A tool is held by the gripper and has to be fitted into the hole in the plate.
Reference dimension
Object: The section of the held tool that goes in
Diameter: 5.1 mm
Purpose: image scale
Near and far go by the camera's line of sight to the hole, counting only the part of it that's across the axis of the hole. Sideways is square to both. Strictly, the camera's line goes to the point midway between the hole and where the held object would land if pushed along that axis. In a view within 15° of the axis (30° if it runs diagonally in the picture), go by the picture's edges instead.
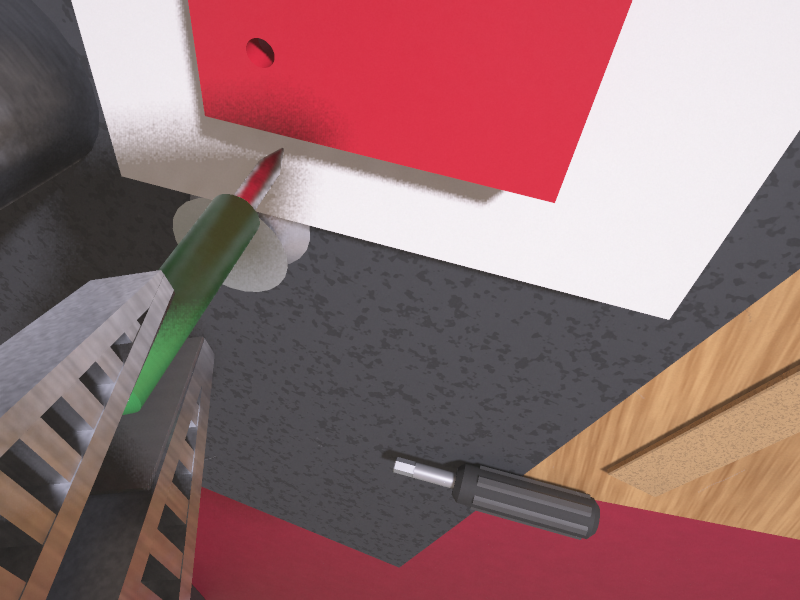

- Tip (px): (282, 149)
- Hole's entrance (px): (260, 53)
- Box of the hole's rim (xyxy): [246, 37, 274, 67]
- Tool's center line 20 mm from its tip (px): (244, 203)
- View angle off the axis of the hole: 36°
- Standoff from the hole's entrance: 0.0002 m
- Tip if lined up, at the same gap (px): (260, 53)
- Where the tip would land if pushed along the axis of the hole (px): (282, 148)

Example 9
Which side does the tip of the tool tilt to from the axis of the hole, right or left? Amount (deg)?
0°

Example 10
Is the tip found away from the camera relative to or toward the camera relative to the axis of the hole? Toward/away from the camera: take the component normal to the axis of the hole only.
Away

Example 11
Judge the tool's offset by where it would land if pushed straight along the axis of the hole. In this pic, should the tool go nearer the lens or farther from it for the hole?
Nearer
